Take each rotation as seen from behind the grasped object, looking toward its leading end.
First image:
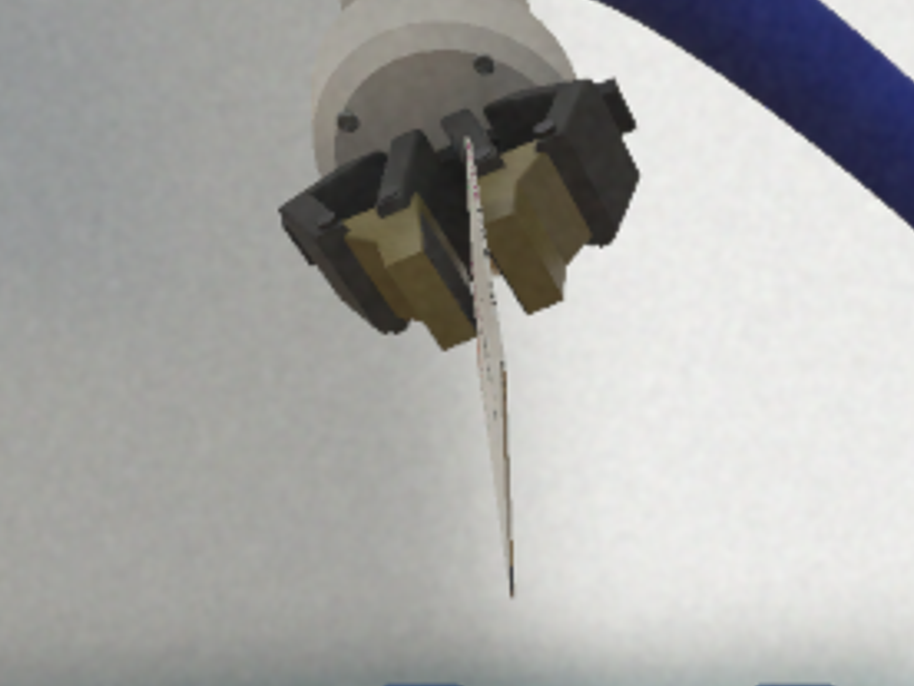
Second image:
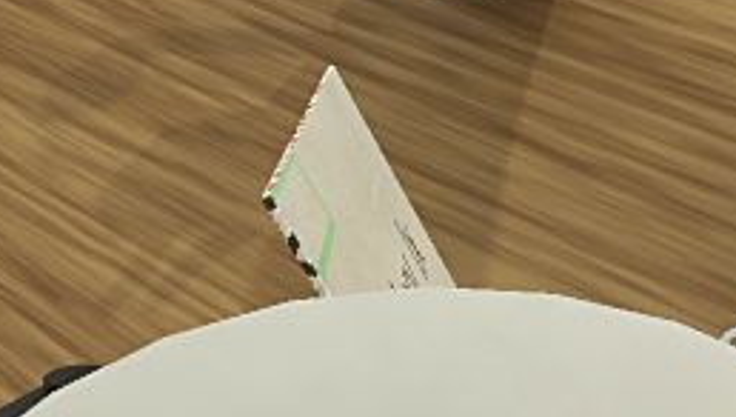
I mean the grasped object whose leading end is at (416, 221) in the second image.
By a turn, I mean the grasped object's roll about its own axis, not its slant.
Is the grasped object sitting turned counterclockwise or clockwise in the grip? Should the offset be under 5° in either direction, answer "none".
Counterclockwise
